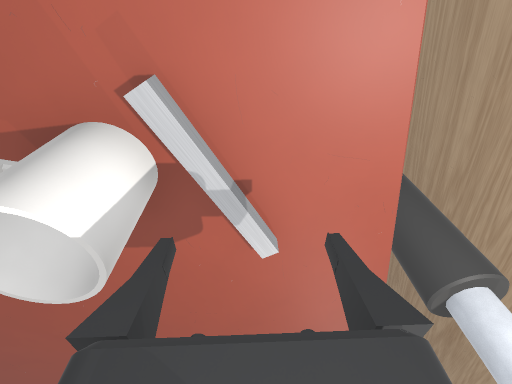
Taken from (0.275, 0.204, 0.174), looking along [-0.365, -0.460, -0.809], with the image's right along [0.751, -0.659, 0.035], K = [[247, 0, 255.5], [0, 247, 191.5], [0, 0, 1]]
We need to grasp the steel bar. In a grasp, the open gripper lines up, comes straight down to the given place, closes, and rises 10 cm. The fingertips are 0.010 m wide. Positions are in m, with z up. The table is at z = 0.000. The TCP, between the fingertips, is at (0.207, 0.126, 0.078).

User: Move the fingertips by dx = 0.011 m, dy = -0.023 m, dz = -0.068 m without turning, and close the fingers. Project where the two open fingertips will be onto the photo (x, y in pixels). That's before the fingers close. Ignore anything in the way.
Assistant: (225, 187) and (329, 185)

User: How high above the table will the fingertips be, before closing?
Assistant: 0.009 m

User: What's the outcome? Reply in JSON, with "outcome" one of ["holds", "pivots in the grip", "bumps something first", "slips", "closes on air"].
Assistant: {"outcome": "bumps something first"}

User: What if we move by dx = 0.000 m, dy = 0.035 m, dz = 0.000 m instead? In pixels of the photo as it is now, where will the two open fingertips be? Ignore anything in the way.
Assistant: (116, 207) and (288, 202)

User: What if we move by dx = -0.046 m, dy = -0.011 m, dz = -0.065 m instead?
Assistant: (168, 217) and (267, 214)

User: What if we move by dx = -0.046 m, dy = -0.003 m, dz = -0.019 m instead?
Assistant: (141, 256) and (264, 252)

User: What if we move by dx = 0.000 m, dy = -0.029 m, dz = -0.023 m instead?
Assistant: (217, 239) and (339, 235)
